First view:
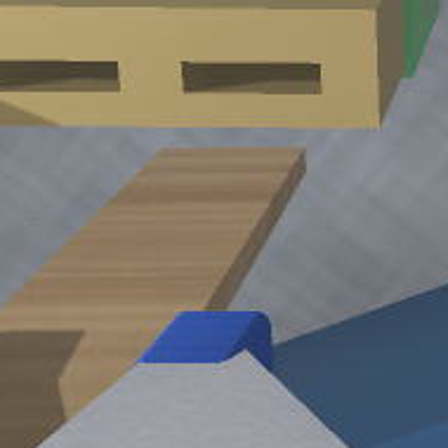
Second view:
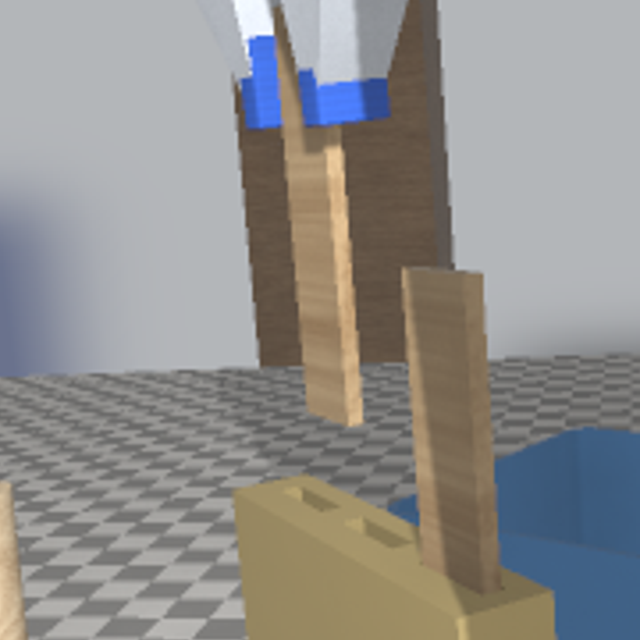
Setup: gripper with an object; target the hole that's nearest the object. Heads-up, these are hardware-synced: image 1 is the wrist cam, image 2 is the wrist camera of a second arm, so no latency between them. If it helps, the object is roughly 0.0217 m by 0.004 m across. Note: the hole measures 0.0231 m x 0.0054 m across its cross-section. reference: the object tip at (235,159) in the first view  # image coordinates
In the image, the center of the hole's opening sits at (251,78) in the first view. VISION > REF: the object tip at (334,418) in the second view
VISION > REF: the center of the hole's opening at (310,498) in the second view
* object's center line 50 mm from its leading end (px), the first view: (127,296)
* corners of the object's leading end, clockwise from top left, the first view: (163,147), (305,146), (306,171), (165,172)
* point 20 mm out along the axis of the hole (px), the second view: (303,416)
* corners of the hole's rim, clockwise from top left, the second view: (280,490), (300,486), (342,506), (321,511)
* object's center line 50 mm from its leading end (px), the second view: (317,208)
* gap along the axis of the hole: 17.9 mm
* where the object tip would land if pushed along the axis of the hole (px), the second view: (340,490)
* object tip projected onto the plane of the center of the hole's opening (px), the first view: (261,126)
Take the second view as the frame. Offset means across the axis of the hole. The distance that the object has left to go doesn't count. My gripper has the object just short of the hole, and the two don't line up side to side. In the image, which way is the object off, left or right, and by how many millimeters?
Right, 7.3 mm
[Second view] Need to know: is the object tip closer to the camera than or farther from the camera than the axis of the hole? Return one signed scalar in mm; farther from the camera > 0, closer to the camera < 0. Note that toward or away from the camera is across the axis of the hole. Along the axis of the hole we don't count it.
4.5
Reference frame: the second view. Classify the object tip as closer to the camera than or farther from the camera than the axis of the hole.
farther
